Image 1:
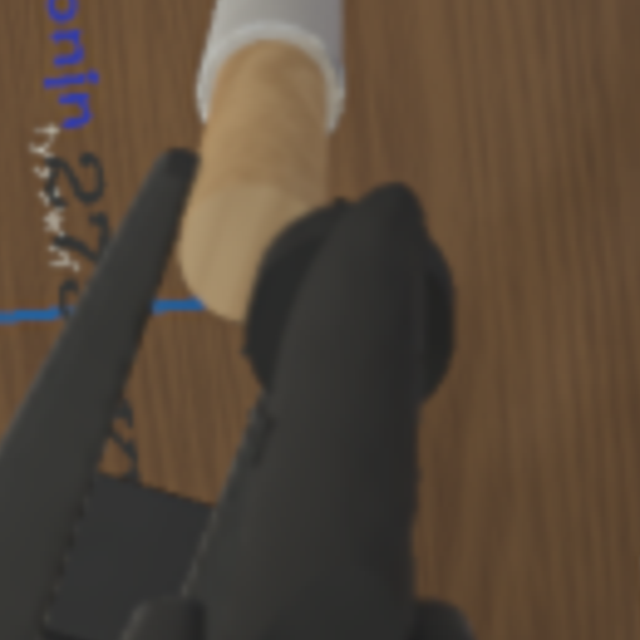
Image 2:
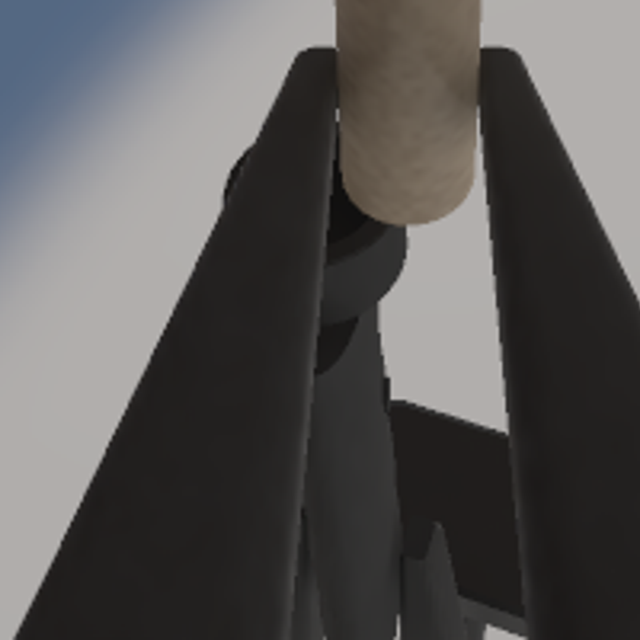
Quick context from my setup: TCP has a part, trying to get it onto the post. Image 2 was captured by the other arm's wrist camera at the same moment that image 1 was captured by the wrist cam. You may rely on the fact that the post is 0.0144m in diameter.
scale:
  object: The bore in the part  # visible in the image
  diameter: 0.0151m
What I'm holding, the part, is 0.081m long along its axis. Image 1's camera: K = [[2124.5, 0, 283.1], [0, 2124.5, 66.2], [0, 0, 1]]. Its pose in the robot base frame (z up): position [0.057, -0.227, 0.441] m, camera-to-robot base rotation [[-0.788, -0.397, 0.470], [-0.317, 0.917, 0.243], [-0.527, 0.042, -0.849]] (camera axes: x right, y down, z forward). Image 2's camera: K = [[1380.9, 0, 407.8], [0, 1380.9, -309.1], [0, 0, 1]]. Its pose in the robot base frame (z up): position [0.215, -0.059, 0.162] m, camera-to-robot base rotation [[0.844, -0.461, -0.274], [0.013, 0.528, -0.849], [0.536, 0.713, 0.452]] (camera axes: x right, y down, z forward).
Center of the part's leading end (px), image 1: (353,297)
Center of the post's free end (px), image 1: (252,254)
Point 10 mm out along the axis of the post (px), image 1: (248,289)
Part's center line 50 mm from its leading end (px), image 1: (322,535)
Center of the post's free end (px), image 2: (408,168)
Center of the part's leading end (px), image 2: (312,188)
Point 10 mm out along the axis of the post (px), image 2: (408,228)
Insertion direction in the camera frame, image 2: [0.00, -0.85, -0.53]
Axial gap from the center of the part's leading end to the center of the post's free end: 3 mm
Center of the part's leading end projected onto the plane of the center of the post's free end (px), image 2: (311,168)
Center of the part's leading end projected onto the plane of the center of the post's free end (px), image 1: (353,285)
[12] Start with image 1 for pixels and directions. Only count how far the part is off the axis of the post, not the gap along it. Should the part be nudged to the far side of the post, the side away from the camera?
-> No
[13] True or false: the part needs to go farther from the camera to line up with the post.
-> False
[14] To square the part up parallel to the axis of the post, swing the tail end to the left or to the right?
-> Right
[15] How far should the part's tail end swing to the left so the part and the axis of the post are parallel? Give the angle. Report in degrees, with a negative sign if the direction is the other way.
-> -3.2
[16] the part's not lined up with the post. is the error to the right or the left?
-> to the right
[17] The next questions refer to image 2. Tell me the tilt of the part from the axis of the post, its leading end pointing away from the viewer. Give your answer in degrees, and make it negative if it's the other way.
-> 1.3
